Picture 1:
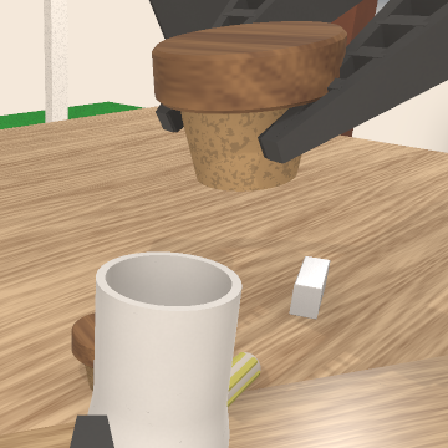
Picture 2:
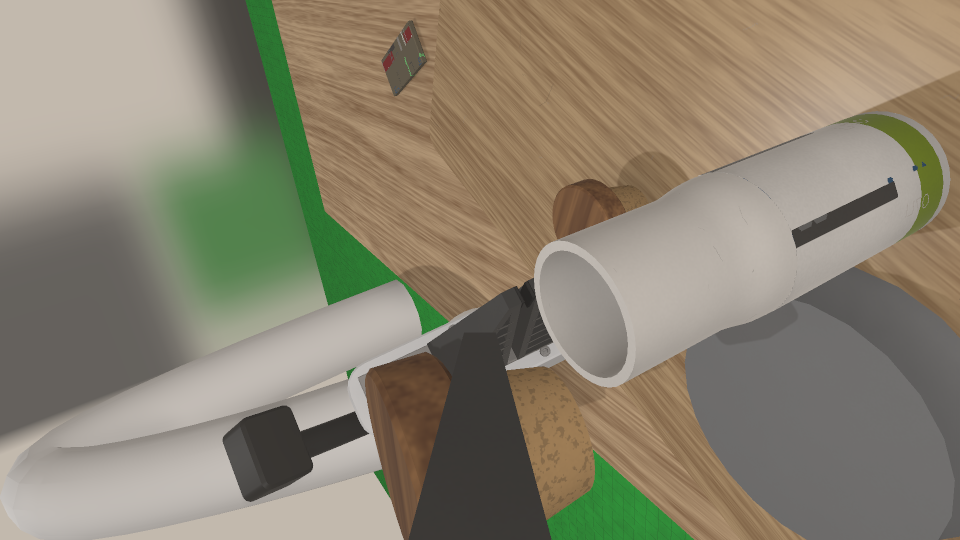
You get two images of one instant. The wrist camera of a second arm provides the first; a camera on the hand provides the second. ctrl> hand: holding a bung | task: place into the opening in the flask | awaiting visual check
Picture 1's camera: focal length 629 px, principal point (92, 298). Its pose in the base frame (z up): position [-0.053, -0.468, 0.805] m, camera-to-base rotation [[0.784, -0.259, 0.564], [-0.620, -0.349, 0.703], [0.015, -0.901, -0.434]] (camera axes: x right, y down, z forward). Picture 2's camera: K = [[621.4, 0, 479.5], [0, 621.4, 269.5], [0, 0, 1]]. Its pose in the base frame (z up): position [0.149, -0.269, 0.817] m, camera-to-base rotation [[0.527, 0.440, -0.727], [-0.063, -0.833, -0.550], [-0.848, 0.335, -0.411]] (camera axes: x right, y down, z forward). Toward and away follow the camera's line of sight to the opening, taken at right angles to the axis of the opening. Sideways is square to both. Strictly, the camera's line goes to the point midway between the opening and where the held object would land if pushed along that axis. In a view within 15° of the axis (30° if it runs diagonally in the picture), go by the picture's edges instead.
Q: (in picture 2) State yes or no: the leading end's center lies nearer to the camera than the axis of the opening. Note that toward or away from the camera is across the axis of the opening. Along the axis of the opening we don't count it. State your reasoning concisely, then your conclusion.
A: Picture 2: leading end at (560, 428), opening at (580, 314)
Picture 1: leading end at (246, 173), opening at (168, 278)
Let g be the gap along the axis, d the offset away from picture 2's camera, and s the offset downward in picture 2
s ≈ 19.9 mm
In picture 2 it looks 13.5 mm out along the axis: 0.86 g + 0.51 d - 0.04 s = 13.5
In picture 1 it looks 29.0 mm out along the axis: 0.92 g - 0.4 d + 0.04 s = 29.0
Solving: g = 24.7 mm, d = -13.7 mm
So: yes

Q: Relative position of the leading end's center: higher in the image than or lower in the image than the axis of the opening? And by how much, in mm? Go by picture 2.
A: lower, 19.9 mm

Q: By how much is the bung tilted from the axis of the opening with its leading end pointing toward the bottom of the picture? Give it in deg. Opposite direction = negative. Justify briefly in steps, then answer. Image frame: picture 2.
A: Leading end at (560, 428)
30 mm back along its center line: (418, 480)
If it were straight, that would be at (428, 501)
The difference has a component of 22.4 px toward the top of the picture
At about 5.65 px/mm, that's 22.4 / 5.65 = 4.0 mm
Its rear end leans asin(4.0 / 30) = 8° that way, so its leading end points toward the bottom of the picture
So: 8

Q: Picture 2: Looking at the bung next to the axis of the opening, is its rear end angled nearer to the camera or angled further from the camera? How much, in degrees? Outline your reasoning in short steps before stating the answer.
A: If it were straight, the bung would be seen about 65° from end-on
It's seen about 69° from end-on
Its rear end leans 69 - 65 = 4° further from the camera, so its leading end points nearer to the camera
So: further, 4°

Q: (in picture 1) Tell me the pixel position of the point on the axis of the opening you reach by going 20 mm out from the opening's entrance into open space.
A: (173, 204)

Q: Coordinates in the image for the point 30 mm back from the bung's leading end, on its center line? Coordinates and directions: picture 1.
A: (246, 53)

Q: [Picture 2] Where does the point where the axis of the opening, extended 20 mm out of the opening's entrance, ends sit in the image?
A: (512, 346)

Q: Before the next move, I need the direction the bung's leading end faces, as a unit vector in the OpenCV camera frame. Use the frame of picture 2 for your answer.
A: [0.92, -0.24, 0.31]

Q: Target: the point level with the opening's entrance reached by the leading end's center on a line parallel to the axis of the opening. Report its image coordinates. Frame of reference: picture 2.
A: (651, 378)

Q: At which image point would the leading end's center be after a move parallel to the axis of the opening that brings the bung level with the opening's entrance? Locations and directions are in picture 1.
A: (235, 260)
